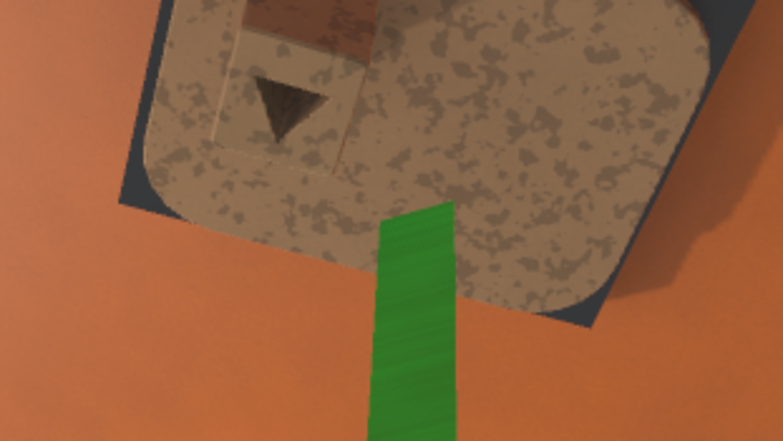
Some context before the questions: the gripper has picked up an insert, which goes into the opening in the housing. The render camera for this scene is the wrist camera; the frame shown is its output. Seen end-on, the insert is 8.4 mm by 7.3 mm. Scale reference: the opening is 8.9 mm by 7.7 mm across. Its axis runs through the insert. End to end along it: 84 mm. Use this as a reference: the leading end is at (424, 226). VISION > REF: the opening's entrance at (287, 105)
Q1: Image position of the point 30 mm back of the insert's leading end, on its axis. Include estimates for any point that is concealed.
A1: (421, 419)

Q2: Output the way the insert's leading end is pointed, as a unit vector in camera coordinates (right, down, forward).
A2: [0.00, -0.63, 0.77]

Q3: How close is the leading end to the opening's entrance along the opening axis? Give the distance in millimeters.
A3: 15 mm

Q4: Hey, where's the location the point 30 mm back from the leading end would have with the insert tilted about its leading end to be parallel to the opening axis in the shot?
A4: (413, 419)

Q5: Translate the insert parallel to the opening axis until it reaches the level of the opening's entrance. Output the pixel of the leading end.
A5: (429, 150)

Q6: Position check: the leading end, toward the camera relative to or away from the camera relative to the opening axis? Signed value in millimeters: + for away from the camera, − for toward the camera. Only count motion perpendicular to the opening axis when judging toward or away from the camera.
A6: 3

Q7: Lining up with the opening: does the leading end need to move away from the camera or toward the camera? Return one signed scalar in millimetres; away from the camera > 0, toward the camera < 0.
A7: -3

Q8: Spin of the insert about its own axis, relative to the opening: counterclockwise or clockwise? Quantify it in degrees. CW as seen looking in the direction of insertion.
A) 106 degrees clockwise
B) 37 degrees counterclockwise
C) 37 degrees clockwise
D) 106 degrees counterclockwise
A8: B

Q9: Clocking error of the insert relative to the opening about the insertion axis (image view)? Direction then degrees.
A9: CCW 37 deg

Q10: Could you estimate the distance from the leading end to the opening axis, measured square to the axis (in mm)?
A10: 17 mm
